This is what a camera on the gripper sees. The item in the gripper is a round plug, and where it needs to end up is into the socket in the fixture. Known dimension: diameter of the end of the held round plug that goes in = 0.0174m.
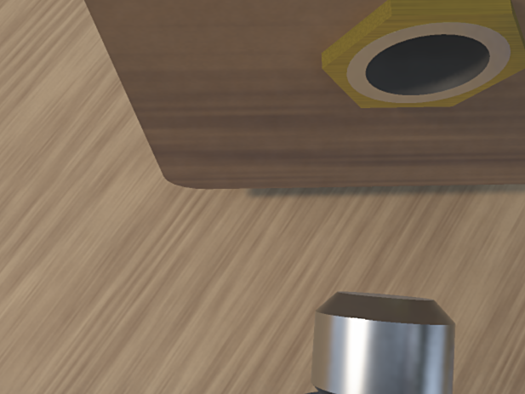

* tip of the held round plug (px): [384, 295]
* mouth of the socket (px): [426, 67]
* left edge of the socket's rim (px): [365, 75]
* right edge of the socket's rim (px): [489, 58]
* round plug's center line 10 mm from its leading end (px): [380, 376]
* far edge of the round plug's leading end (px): [388, 294]
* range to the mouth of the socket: 9.7 cm
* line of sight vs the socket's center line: 62°
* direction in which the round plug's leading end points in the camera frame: [0.08, -0.99, 0.12]
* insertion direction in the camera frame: [-0.02, -0.95, 0.32]
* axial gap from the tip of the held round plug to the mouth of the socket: 33.7 mm
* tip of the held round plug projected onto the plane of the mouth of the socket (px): [366, 61]
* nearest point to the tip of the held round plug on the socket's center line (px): [452, 296]

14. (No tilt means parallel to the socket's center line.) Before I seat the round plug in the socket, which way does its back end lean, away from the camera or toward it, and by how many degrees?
Away from the camera, by 10 degrees.

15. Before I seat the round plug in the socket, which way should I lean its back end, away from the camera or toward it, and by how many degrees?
Toward the camera, by 10 degrees.

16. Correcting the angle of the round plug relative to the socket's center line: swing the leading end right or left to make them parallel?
left

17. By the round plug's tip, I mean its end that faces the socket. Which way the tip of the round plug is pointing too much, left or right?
It points too much to the right.

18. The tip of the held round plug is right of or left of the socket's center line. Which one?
left

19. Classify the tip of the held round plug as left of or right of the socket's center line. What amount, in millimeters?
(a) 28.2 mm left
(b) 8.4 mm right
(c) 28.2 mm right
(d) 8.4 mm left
d

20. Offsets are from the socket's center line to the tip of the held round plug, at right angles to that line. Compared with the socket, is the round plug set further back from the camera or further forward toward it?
Further forward
